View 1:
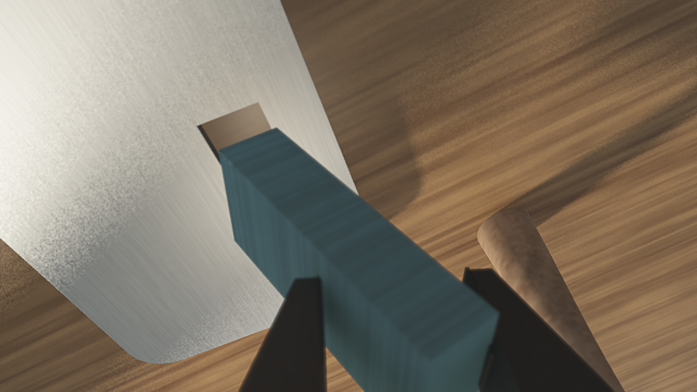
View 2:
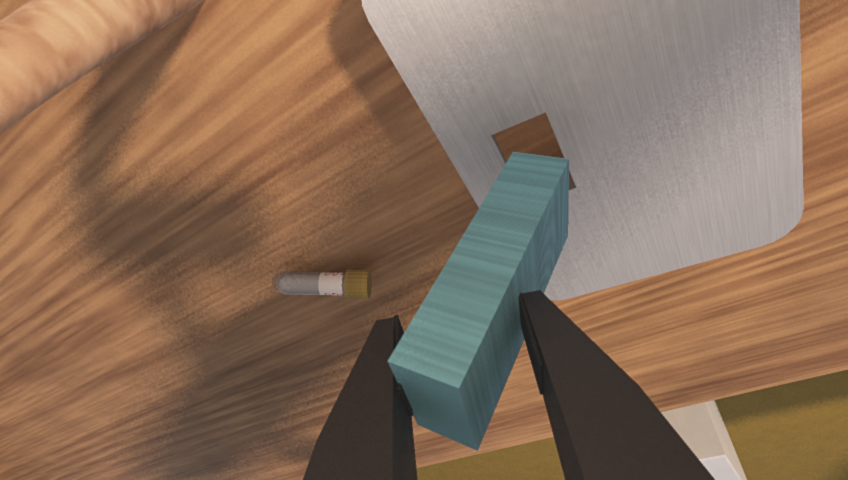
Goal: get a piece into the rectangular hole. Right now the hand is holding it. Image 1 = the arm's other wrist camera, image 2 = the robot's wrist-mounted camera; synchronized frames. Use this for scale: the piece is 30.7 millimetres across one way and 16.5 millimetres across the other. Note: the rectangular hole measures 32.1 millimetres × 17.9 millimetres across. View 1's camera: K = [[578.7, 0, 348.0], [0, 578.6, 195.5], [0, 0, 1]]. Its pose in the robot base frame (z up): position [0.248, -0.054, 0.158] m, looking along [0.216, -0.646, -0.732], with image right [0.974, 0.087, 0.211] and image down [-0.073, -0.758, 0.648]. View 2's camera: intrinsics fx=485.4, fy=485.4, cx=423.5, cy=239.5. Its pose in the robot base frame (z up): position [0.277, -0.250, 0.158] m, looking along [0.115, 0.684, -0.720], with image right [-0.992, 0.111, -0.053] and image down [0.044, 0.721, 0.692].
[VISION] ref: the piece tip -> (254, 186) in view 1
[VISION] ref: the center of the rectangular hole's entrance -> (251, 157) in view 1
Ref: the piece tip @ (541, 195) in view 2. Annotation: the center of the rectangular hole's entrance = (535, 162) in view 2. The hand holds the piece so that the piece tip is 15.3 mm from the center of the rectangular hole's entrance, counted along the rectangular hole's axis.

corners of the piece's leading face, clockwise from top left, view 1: (218, 149), (276, 127), (285, 216), (234, 240)
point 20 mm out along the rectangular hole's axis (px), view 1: (257, 202)
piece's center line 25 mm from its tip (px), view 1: (307, 238)
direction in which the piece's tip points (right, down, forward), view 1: [-0.60, -0.51, 0.61]
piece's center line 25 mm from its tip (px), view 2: (513, 252)
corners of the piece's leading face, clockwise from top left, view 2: (513, 151), (569, 159), (568, 235), (519, 226)
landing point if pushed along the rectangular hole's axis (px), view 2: (536, 166)
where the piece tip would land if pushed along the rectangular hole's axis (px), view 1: (249, 152)
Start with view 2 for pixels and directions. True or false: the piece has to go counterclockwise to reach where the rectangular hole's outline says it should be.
True.
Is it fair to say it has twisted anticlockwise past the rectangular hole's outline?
No
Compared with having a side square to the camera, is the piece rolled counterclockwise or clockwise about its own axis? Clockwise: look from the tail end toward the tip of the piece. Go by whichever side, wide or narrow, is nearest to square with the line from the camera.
counterclockwise
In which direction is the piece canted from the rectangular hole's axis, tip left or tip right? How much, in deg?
right, 25 degrees
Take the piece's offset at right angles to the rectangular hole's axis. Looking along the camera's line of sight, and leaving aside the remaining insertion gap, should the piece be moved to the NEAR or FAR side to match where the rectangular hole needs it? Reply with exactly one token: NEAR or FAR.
NEAR
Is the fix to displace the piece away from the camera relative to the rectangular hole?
No
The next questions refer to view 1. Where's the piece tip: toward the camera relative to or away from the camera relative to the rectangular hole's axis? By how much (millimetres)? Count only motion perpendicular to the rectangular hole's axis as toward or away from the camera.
toward, 1.8 mm
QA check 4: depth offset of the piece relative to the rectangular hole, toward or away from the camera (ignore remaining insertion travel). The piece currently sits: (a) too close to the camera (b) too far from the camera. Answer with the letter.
a
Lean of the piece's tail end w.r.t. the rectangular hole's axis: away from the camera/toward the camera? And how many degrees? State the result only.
toward, 1 degree
